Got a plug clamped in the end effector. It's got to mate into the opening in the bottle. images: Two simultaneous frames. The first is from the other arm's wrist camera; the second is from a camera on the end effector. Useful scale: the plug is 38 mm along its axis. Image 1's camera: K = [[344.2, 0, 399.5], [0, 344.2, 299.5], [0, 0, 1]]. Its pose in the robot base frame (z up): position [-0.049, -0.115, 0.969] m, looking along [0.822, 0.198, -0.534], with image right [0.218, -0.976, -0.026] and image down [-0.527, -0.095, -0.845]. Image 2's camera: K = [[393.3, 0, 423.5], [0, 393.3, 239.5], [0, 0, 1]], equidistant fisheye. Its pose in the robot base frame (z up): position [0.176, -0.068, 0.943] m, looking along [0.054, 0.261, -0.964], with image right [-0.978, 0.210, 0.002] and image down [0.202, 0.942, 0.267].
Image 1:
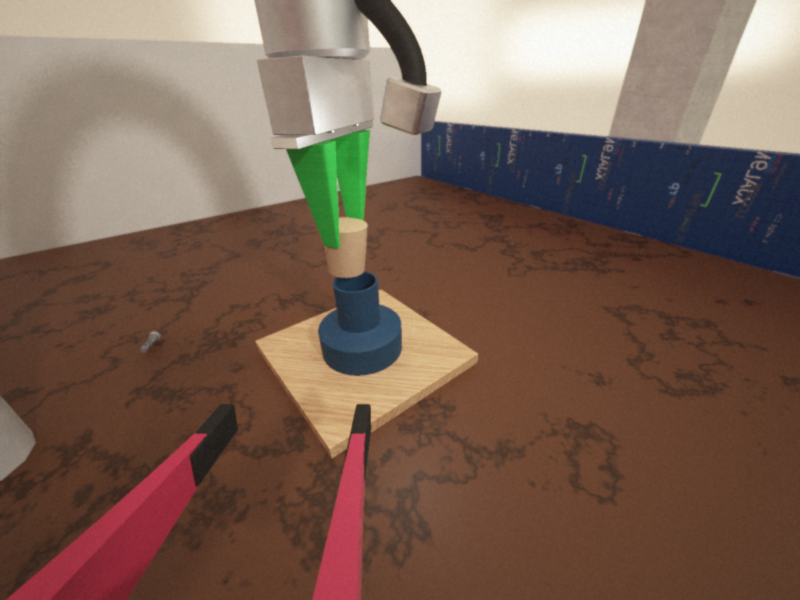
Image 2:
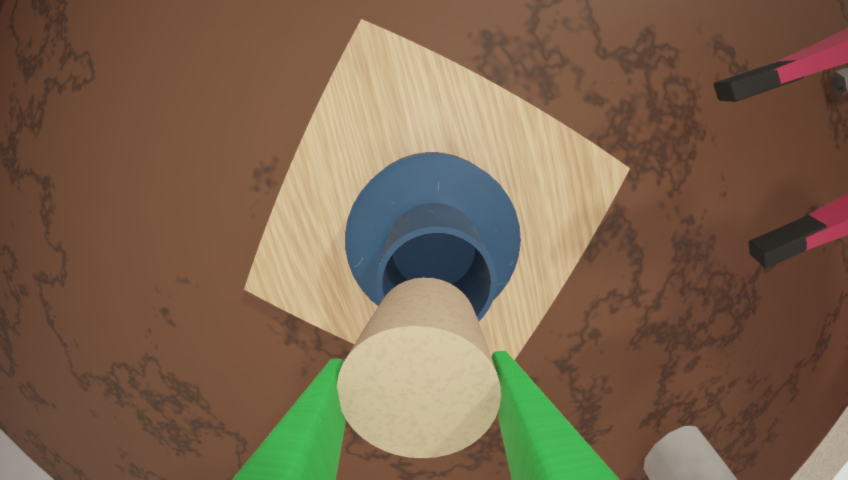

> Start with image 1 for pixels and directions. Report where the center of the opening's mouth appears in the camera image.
(355, 281)

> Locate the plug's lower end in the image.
(346, 269)

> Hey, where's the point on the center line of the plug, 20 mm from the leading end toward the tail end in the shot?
(345, 246)

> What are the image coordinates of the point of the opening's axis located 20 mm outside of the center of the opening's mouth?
(352, 258)

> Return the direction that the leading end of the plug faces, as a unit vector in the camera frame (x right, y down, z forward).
[-0.05, 0.85, 0.52]

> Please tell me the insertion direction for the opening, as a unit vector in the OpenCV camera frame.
[0.03, 0.84, 0.53]

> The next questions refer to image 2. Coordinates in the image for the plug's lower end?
(425, 325)

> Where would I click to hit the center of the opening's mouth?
(436, 285)

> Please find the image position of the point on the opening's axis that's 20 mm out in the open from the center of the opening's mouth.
(439, 315)

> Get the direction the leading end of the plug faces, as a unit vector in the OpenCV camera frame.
[0.05, -0.21, 0.98]

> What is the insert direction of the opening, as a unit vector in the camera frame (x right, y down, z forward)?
[0.00, -0.27, 0.96]

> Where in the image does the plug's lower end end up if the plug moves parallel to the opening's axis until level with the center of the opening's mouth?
(425, 314)

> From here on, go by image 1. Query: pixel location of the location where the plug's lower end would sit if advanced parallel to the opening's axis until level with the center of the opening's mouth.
(347, 277)

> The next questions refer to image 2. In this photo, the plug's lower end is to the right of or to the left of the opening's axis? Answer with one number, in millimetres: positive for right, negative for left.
-3.8

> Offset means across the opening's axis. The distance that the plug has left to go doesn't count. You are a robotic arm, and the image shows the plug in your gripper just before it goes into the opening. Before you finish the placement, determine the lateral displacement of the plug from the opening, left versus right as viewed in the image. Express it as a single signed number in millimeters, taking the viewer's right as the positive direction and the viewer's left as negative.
-3.8 mm

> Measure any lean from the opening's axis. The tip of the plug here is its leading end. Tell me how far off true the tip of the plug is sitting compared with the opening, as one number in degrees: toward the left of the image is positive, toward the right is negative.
-3°

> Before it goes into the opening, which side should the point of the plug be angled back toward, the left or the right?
It should be angled back toward the left.

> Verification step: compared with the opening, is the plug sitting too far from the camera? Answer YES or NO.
YES

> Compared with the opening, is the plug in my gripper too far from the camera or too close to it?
It's too far from the camera.

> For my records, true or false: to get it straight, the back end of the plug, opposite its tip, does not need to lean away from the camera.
False
